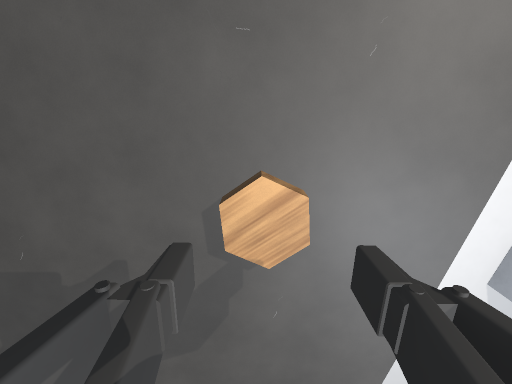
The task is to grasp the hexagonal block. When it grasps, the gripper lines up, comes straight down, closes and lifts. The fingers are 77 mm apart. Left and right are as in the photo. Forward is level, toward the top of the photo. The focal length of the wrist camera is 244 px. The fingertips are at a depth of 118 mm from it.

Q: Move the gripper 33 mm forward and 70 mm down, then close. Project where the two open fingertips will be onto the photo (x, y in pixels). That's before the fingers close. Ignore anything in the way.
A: (214, 169) and (321, 171)

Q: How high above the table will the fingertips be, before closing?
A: 12 mm

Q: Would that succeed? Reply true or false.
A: false

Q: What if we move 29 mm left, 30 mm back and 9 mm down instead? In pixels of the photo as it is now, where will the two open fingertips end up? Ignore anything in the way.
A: (149, 303) and (288, 305)

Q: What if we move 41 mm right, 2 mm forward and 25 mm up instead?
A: (285, 298) and (486, 301)

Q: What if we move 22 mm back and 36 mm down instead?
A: (209, 263) and (327, 265)
